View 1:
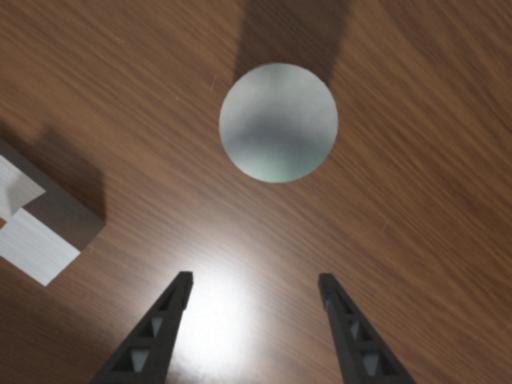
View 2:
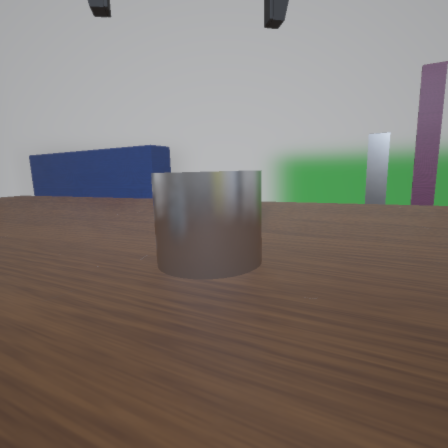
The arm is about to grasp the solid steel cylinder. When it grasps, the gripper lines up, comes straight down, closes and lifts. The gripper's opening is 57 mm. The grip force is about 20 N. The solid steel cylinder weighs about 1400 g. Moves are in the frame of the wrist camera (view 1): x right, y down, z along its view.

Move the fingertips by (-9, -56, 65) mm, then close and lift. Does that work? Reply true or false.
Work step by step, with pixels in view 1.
Open fingertips: (199, 166) and (284, 168)
Their height above the table: 29 mm
Way in: a finger hits the solid steel cylinder at (290, 177).
Answer: false
